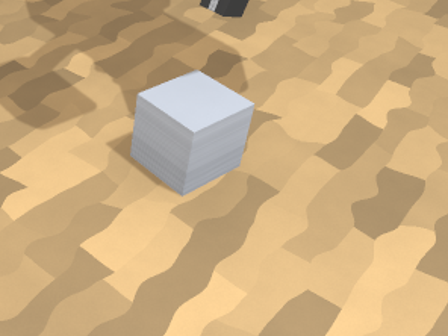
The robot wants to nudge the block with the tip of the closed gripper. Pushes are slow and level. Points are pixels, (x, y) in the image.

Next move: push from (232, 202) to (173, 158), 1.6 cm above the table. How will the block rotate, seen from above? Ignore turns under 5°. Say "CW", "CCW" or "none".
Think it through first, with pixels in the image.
In the image, it goes mostly left.
The center of mass is at (189, 130). Projected to the push's height, it's at (188, 137).
The push's line passes below the center of mass.
Pushing left, below the center of mass, turns it clockwise.
Answer: CW
